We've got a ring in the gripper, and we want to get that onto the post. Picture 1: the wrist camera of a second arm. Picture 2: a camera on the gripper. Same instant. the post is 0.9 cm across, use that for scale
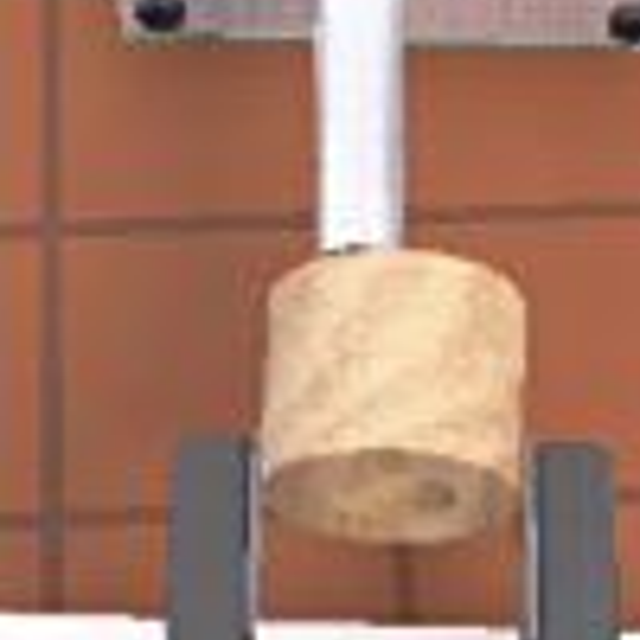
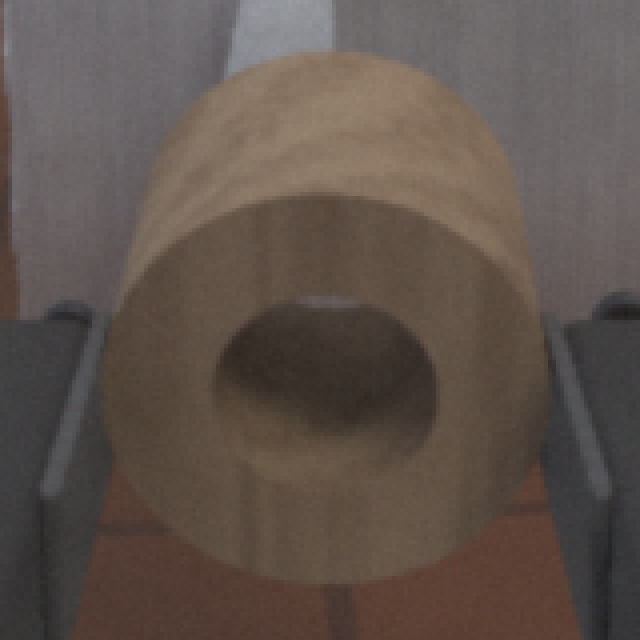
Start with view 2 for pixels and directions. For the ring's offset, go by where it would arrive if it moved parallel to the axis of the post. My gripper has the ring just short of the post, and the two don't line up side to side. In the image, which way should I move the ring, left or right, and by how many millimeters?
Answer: Left, 4.3 mm

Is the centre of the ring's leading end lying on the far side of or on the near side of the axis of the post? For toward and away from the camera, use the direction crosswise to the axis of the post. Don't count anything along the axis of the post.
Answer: far side

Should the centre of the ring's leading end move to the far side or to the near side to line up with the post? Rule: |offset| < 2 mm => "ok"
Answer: near side

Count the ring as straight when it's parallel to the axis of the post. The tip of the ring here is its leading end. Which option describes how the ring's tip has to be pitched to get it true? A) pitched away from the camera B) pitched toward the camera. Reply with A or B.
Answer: A
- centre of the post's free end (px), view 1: [357, 268]
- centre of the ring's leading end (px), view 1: [397, 302]
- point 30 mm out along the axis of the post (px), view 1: [354, 532]
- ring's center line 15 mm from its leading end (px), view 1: [392, 440]
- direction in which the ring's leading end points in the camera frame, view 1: [0.03, -0.89, 0.46]
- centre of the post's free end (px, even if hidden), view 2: [270, 175]
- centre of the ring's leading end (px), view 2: [331, 224]
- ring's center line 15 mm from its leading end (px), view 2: [327, 341]
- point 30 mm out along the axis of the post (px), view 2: [254, 356]
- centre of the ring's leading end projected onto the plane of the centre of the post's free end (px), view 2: [331, 212]
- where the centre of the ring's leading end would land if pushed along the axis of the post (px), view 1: [397, 283]

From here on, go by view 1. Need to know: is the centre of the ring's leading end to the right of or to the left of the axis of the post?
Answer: right
